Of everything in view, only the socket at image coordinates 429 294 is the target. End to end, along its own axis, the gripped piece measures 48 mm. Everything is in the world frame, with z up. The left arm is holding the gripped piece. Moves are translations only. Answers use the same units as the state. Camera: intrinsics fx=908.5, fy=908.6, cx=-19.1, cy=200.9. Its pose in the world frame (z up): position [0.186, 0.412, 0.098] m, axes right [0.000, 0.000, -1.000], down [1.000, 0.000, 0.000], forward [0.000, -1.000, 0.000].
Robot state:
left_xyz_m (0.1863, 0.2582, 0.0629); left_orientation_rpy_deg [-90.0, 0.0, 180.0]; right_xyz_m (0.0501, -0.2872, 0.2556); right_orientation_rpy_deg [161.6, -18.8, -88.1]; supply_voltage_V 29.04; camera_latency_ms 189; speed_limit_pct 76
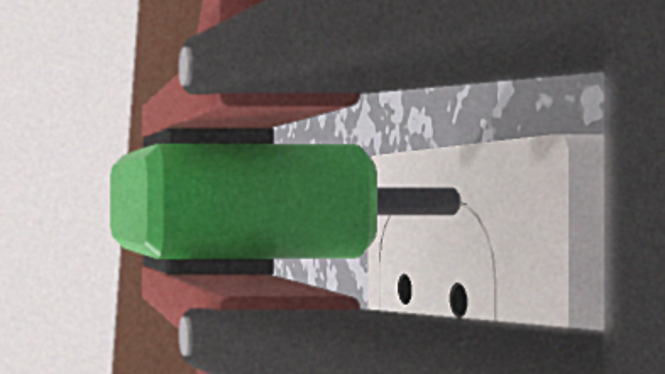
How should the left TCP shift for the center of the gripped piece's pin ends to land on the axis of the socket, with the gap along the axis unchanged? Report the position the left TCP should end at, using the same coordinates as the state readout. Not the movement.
(0.2026, 0.2459, 0.0629)
